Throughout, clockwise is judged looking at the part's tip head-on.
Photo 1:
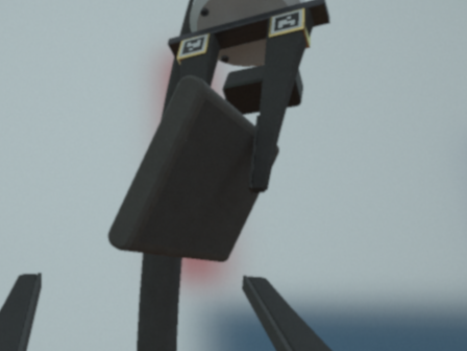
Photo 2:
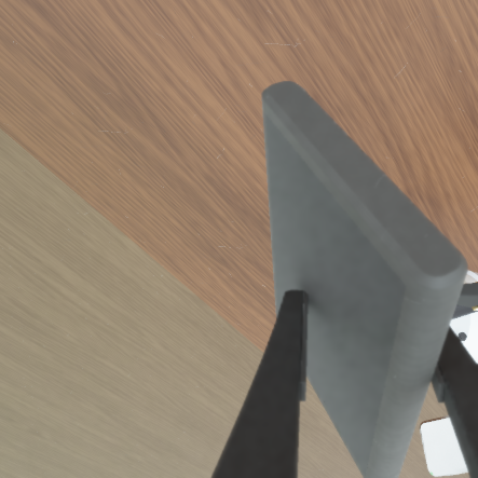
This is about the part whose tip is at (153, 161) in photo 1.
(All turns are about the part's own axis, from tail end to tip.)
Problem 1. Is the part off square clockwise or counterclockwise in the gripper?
clockwise
